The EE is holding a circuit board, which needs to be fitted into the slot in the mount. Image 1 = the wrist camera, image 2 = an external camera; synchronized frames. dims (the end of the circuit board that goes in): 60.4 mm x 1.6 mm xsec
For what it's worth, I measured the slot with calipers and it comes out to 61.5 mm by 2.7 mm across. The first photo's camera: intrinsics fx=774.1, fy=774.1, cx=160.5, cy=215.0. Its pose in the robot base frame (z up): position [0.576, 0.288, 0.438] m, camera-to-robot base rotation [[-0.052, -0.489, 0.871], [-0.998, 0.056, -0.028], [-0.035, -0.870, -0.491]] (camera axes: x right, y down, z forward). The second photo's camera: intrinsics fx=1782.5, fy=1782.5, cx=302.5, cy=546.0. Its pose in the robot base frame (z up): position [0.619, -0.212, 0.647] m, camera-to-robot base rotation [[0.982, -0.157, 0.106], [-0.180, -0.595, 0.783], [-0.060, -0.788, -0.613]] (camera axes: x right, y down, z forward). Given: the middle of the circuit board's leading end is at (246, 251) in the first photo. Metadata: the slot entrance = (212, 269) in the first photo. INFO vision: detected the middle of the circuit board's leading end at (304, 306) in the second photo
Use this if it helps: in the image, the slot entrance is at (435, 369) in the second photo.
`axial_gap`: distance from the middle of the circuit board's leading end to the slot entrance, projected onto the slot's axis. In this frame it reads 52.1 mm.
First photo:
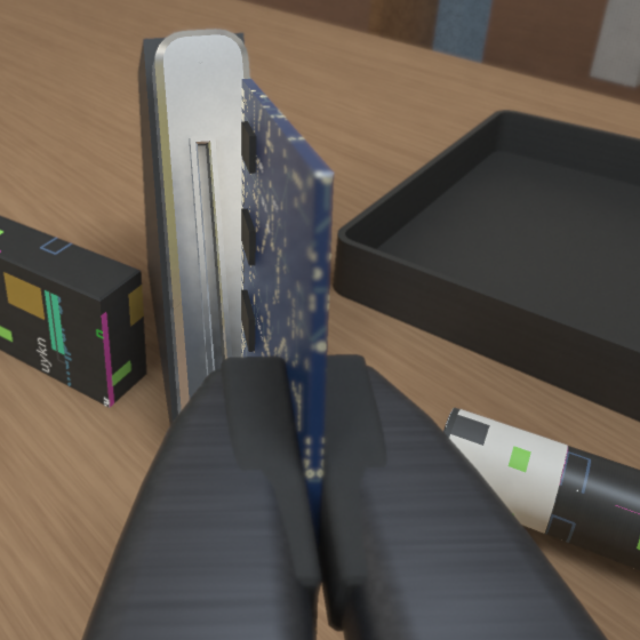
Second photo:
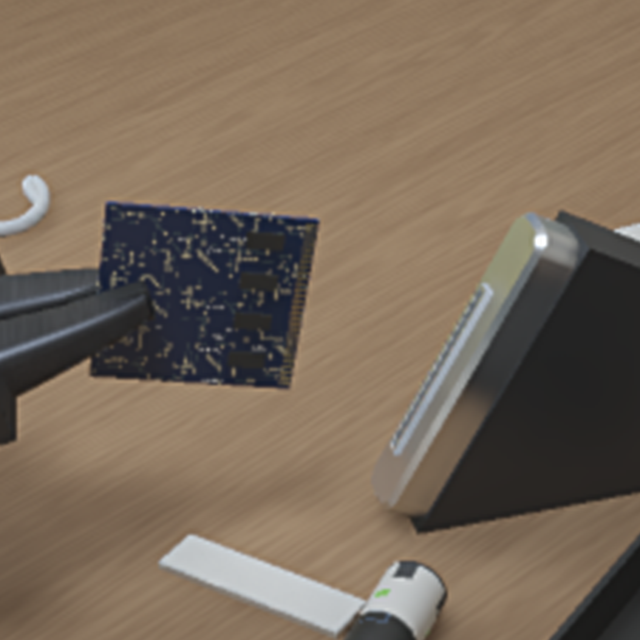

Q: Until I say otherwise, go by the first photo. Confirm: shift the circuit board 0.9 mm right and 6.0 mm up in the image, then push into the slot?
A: Not yet. That move goes the wrong way. Swing the circuit board's rear end 4° right and 18° up in the image, pivoting on its leading end. Turn it 2° counterclockwise, as seen from its rear end. Shift the circuit board 0.9 mm right and 6.0 mm down in the image. Then slide it straight in.
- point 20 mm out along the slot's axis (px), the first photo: (224, 274)
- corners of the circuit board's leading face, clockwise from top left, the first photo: (241, 84), (251, 84), (249, 398), (241, 398)
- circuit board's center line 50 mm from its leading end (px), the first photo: (290, 398)
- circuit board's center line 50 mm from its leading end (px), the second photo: (145, 295)
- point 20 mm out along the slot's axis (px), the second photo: (383, 352)
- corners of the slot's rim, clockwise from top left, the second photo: (479, 288), (482, 292), (393, 447), (391, 442)
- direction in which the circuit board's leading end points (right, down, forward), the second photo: [0.98, 0.04, 0.20]
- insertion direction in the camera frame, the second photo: [0.87, 0.24, 0.43]
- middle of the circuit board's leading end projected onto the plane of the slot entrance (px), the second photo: (443, 353)
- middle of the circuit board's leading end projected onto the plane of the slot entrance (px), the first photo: (209, 244)
